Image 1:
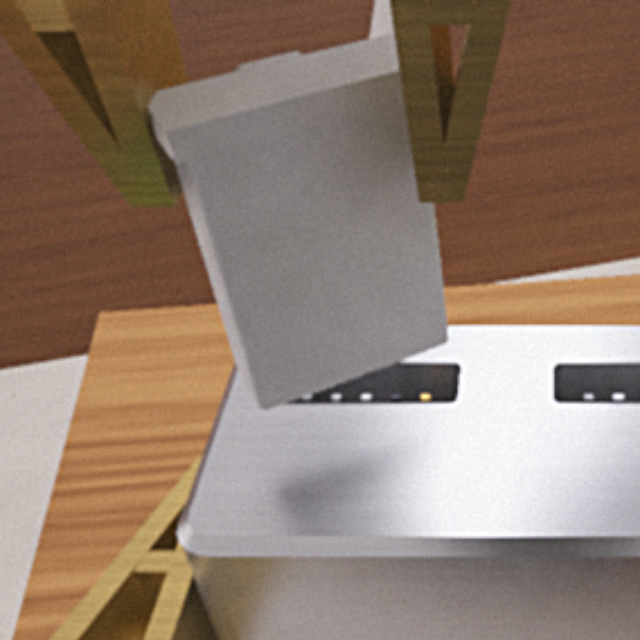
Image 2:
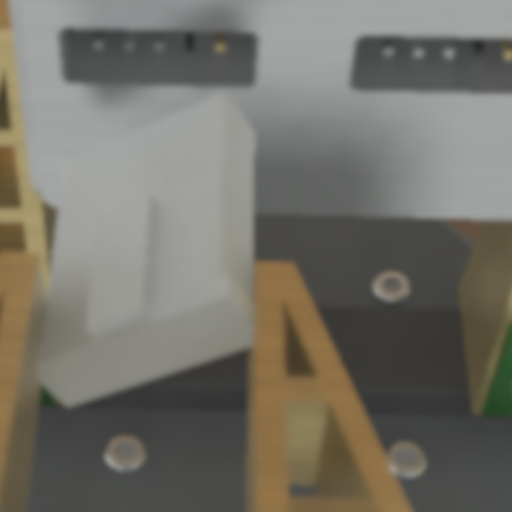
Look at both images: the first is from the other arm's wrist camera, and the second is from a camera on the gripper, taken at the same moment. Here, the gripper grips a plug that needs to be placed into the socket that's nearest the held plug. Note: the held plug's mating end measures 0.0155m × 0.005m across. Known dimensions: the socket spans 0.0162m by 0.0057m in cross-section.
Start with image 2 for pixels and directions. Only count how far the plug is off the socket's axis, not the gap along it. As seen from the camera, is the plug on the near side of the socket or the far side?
far
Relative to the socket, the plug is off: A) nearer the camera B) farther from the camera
B
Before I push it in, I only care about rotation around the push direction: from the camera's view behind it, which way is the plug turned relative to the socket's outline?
Counterclockwise
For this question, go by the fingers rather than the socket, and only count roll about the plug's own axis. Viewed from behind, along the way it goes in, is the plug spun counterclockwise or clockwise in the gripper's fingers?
counterclockwise
